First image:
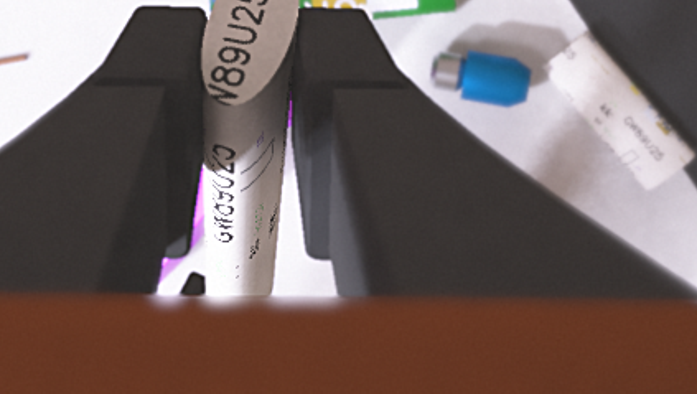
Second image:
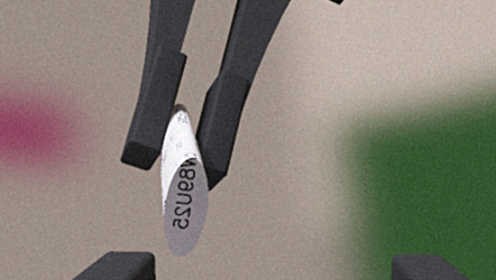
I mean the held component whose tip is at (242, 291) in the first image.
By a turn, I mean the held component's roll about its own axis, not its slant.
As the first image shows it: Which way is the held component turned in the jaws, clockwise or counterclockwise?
Clockwise
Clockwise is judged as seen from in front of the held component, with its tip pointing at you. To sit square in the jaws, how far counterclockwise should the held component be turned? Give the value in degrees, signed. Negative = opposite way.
-13
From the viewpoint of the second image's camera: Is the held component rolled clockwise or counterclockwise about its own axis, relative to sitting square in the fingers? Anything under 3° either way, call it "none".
Counterclockwise
